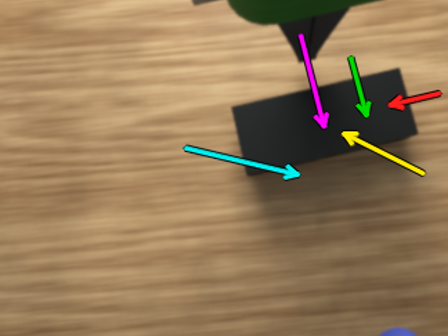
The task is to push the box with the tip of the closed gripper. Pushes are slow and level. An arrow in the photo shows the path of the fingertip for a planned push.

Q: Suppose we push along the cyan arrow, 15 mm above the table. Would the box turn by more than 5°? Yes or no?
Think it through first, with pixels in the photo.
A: The push goes from (186, 148) to (297, 174).
In the photo, it goes mostly right.
The center of mass is at (322, 123).
The push's line passes below the center of mass.
Pushing right, below the center of mass, turns it counterclockwise.
Answer: Yes
